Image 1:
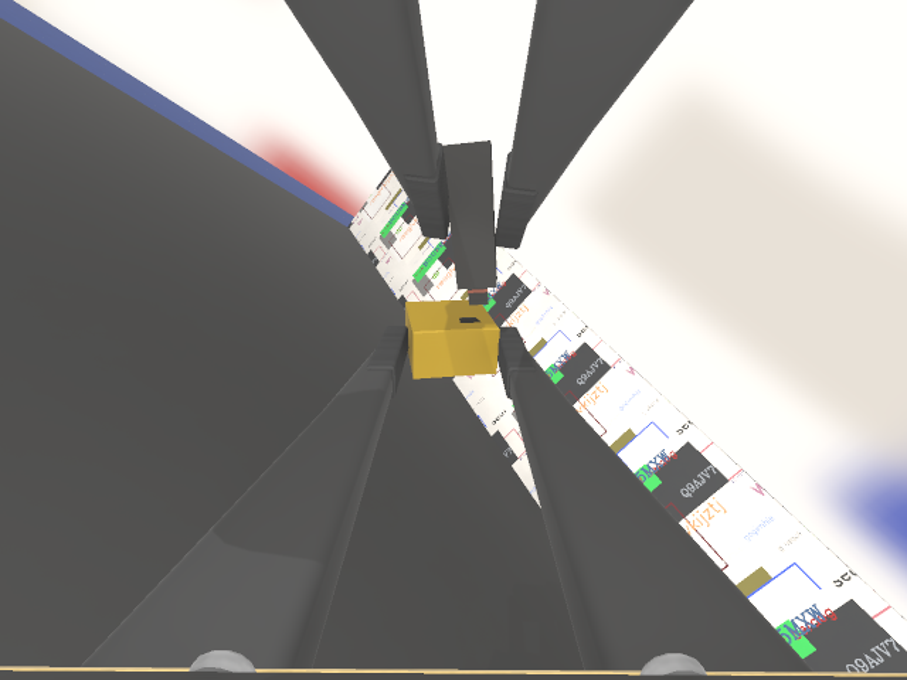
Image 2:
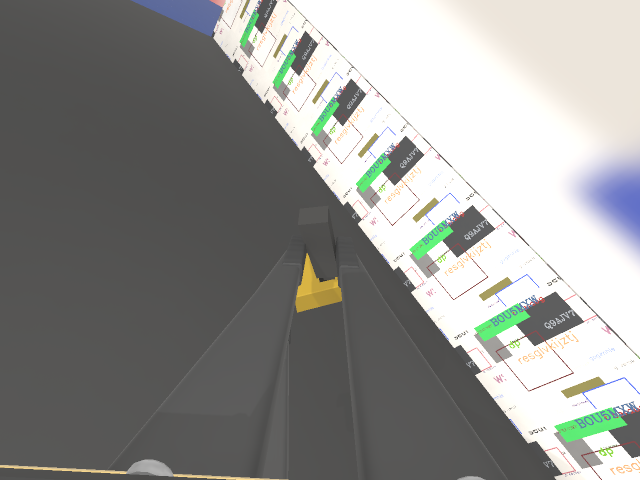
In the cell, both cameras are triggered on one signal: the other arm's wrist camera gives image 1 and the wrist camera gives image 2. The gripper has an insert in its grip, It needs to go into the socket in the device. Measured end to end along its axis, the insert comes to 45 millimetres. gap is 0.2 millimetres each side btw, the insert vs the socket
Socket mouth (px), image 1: (469, 320)
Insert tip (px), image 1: (479, 303)
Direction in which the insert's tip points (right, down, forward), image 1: [0.09, 0.92, 0.38]
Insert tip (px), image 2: (329, 277)
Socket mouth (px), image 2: (324, 277)
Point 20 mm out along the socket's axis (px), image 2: (322, 254)
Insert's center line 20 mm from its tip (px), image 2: (323, 252)
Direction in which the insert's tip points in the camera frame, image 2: [0.18, 0.67, 0.72]
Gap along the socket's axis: 7.8 mm
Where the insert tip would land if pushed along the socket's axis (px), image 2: (330, 285)
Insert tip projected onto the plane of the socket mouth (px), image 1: (477, 326)
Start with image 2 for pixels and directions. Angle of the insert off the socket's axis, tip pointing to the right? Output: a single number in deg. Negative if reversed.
7.1
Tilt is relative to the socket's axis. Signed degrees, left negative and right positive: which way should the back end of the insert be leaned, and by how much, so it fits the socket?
+7.1°
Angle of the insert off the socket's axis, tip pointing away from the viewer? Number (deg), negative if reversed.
-1.2
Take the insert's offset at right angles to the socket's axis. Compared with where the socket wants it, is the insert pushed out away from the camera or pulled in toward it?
Pulled in
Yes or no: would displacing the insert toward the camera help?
No
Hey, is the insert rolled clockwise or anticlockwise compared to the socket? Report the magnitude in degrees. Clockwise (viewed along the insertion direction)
16.8° clockwise
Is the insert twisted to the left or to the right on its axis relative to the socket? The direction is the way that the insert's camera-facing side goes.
Left
